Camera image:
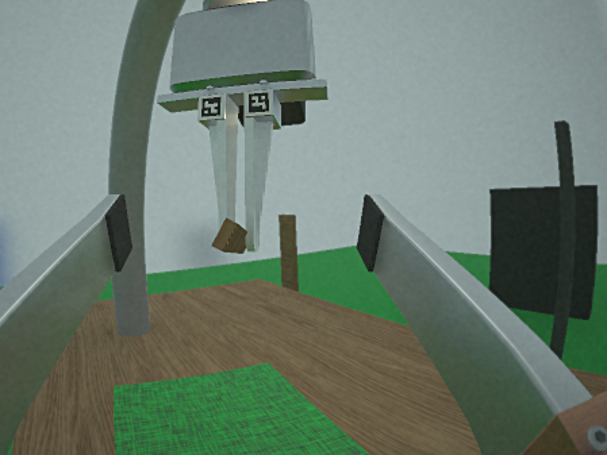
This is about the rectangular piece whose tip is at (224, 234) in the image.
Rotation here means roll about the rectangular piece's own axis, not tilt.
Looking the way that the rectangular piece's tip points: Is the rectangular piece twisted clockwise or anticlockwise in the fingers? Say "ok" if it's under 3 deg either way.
Anticlockwise
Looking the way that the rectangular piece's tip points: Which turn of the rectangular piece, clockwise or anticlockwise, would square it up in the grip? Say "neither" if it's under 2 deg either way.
Clockwise
